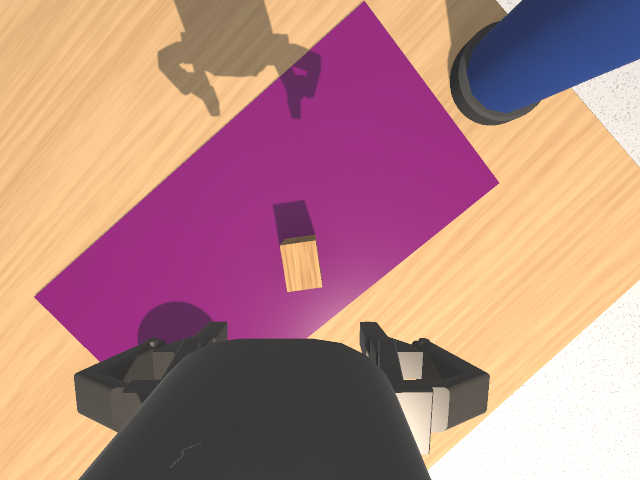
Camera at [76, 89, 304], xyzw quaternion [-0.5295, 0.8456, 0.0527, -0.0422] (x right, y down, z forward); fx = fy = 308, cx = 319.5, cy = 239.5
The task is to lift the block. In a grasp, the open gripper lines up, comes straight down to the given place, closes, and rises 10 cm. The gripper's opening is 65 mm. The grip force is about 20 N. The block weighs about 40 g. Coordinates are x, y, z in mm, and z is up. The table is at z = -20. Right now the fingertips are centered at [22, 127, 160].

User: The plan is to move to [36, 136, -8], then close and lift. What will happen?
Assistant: It's held firmly, and lifts cleanly.

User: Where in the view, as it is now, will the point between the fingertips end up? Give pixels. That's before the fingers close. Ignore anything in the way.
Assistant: [291, 253]

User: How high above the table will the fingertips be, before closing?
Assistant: 12 mm

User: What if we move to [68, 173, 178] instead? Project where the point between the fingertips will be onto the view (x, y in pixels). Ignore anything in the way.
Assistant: [144, 304]

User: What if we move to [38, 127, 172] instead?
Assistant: [275, 314]

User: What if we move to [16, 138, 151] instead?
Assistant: [280, 344]

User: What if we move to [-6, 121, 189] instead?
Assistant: [332, 416]

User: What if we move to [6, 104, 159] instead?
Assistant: [348, 340]

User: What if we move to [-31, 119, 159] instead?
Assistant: [353, 413]

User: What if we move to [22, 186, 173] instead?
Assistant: [176, 399]

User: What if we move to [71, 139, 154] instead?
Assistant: [228, 253]
